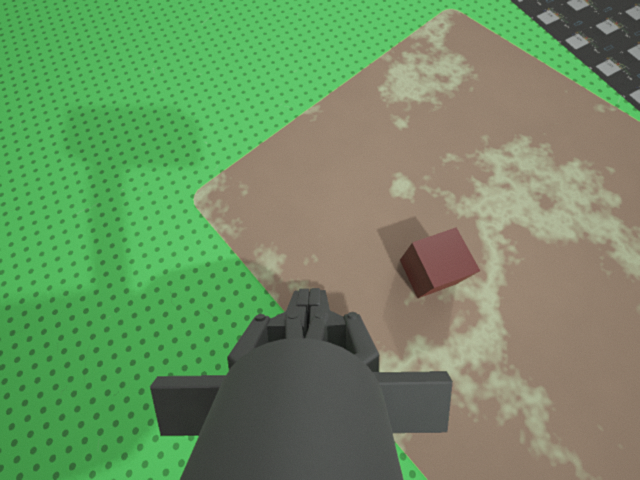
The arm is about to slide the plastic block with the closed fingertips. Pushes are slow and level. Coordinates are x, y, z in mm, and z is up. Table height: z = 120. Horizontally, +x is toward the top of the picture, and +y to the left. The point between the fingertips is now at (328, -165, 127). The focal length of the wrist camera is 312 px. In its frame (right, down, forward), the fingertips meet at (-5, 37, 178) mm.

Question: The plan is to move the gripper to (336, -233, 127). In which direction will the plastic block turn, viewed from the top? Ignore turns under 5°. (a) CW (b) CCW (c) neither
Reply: b

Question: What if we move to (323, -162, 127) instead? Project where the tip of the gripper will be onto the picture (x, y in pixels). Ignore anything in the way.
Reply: (304, 313)

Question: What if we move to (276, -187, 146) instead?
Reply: (354, 414)

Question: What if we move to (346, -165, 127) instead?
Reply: (310, 273)

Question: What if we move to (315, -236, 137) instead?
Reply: (445, 327)
